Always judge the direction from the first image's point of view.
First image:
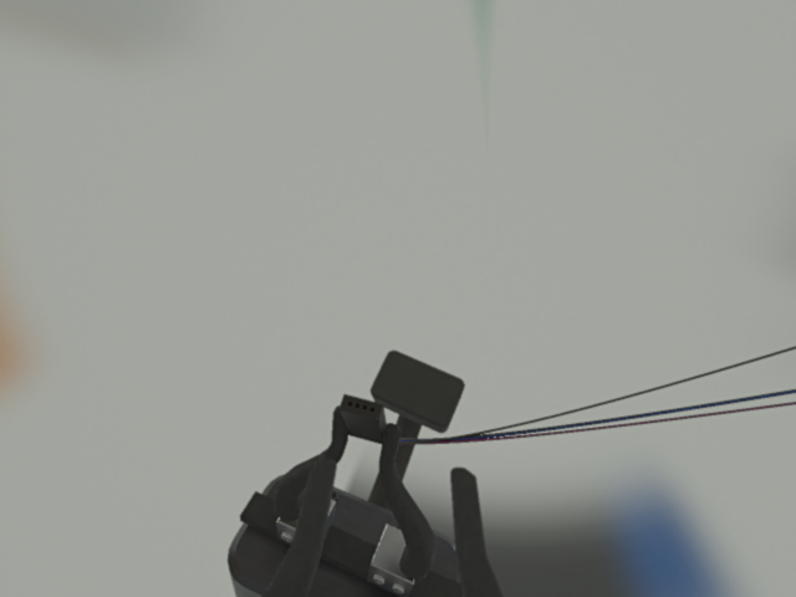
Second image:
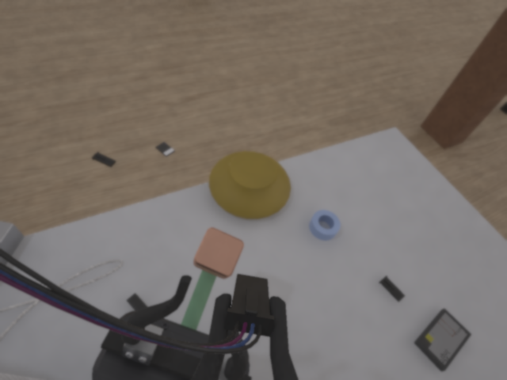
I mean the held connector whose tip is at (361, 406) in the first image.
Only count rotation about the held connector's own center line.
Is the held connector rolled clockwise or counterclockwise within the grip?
counterclockwise
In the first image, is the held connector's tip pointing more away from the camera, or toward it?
toward
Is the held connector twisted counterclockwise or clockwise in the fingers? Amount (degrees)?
7 degrees counterclockwise
